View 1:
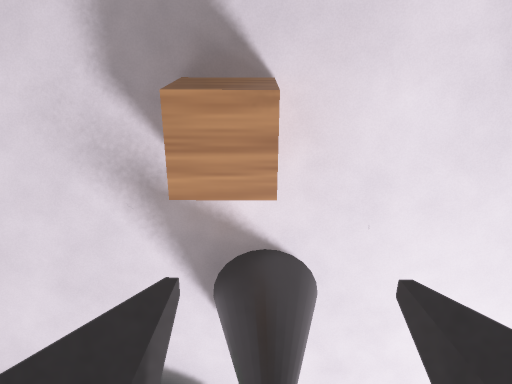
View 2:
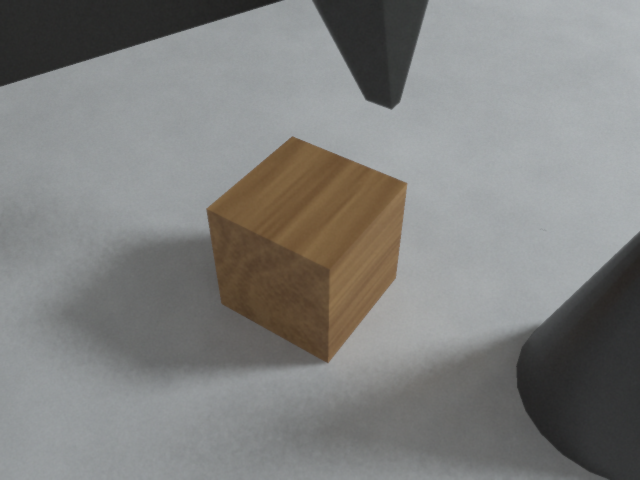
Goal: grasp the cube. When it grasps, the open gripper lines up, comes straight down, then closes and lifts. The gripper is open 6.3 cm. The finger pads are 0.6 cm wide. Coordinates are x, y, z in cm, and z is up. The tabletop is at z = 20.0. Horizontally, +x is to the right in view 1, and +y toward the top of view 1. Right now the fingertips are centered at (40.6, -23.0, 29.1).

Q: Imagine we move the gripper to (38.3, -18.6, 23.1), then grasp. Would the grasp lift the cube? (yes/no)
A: yes

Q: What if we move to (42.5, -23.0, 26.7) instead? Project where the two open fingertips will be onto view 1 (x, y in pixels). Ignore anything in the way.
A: (248, 244) and (429, 245)

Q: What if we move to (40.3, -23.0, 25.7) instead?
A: (187, 230) and (356, 232)

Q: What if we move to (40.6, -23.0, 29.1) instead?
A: (179, 282) and (397, 284)
